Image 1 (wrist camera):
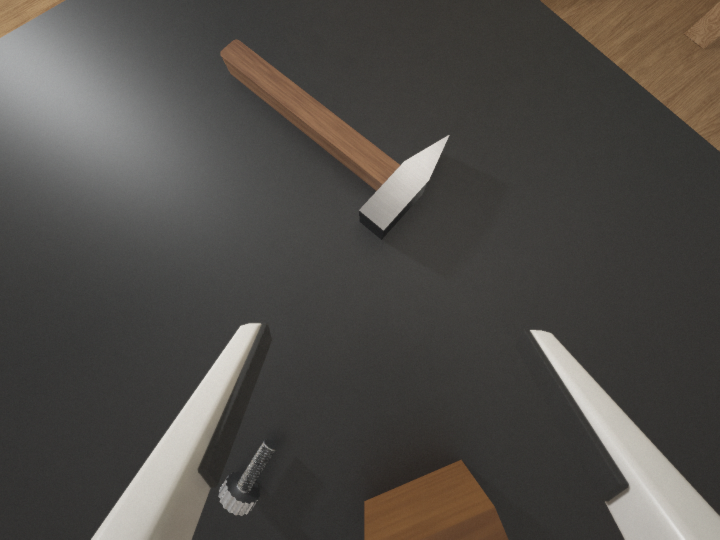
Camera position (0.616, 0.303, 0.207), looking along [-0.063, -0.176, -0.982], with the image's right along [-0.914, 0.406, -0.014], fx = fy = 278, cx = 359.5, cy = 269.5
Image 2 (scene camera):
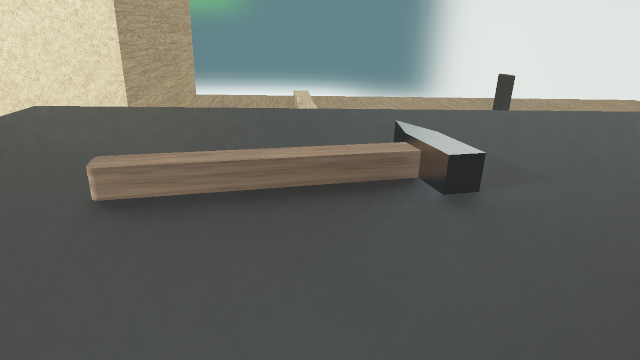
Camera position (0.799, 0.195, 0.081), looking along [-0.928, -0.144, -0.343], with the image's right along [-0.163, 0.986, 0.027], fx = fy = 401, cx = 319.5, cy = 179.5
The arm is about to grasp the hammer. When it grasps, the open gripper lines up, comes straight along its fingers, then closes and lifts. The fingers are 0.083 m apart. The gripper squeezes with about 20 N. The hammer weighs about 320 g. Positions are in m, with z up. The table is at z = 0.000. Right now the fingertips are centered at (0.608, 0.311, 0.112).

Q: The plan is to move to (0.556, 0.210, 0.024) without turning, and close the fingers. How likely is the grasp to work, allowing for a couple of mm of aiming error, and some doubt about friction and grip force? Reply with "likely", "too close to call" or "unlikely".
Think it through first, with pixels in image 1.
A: Open fingertips: (329, 168) and (445, 169)
Their height above the table: 0.024 m
Way in: clear.
The fingers overlap it by 0.003 m from their tips.
They meet a corner or a slope.
That's too steep for friction to hold.
Answer: unlikely
